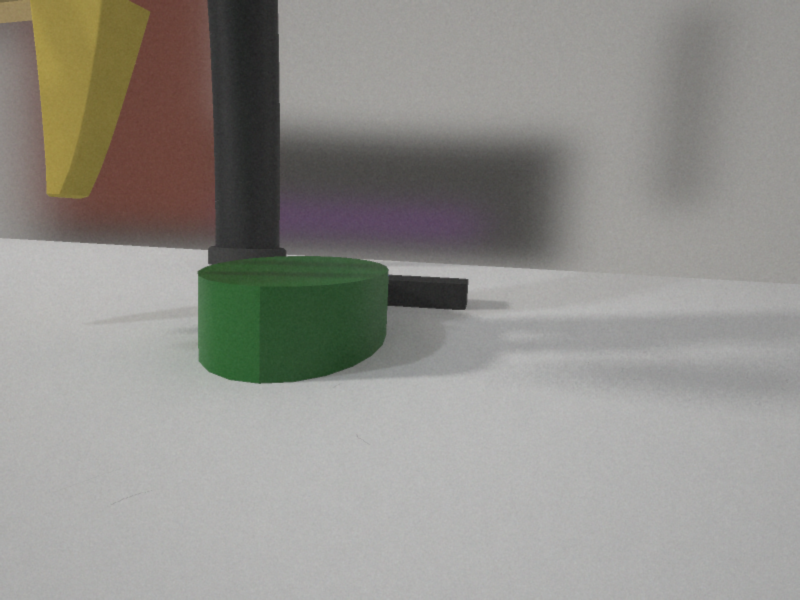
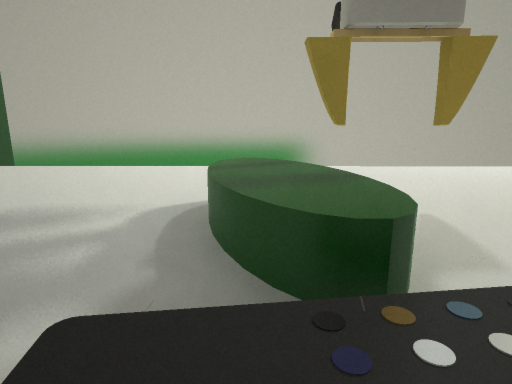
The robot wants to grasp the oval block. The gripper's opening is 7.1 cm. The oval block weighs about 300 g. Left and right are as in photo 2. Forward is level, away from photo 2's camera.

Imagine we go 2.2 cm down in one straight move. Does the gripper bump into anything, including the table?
No.
